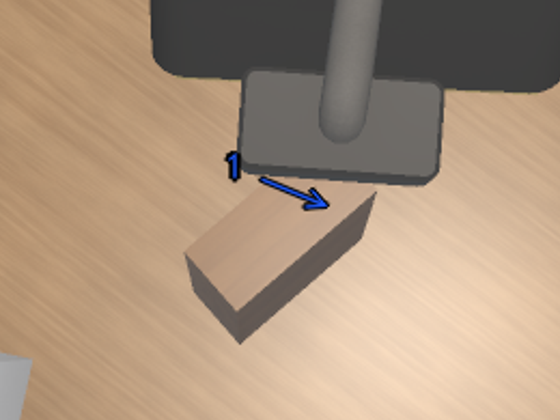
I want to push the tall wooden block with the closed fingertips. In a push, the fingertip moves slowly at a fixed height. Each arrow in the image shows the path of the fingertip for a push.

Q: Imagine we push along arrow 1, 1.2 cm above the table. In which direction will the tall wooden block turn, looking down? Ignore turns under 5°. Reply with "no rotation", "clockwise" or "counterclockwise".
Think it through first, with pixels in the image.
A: The push goes from [261, 179] to [324, 205].
In the image, it goes mostly right.
The center of mass is at [279, 244]. Projected to the push's height, it's at [278, 261].
The push's line passes above the center of mass.
Pushing right, above the center of mass, turns it clockwise.
Answer: clockwise
